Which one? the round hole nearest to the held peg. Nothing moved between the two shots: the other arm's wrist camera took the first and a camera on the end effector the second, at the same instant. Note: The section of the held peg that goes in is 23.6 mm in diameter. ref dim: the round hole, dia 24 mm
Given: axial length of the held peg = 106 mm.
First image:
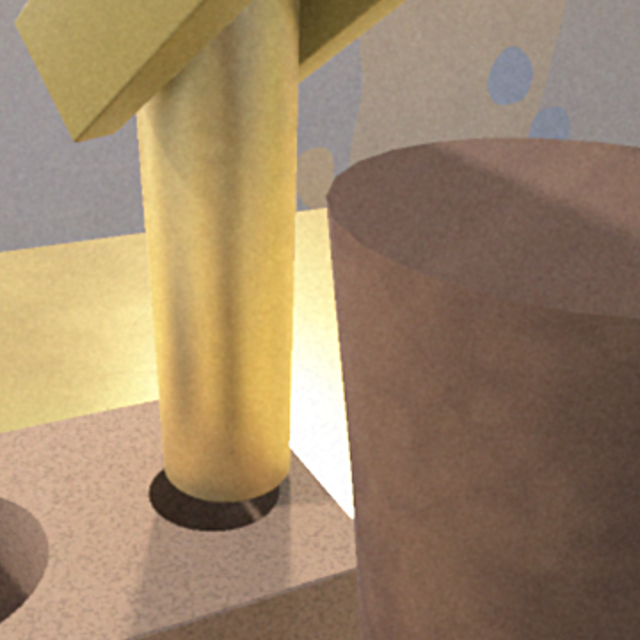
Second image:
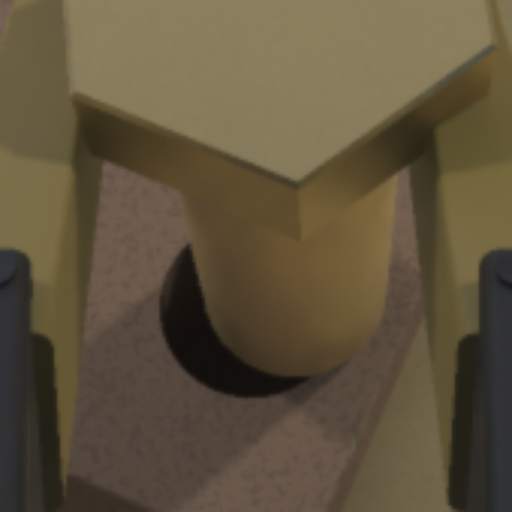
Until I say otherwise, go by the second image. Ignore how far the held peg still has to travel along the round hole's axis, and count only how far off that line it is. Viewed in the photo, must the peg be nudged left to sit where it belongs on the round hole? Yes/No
Yes
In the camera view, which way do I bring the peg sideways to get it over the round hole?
To the left
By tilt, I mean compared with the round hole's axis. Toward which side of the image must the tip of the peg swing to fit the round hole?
Left
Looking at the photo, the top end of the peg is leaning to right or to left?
left
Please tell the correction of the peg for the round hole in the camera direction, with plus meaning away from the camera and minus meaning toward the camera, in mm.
-2.3 mm
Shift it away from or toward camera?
Toward
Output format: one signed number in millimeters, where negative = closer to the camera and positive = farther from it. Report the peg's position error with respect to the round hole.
2.3
